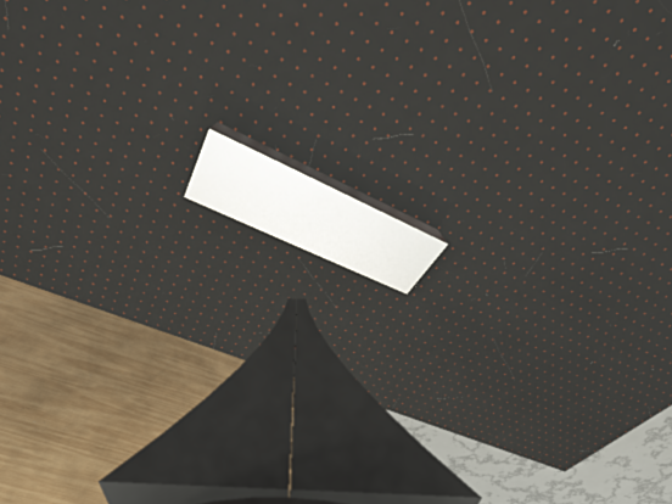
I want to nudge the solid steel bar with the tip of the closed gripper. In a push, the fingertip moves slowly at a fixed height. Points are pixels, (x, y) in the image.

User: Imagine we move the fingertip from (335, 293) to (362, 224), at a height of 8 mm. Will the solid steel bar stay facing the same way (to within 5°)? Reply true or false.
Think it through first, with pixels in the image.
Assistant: In the image, it goes mostly up.
The center of mass is at (319, 214).
The push's line passes right of the center of mass.
Pushing up, right of the center of mass, turns it counterclockwise.
Answer: false
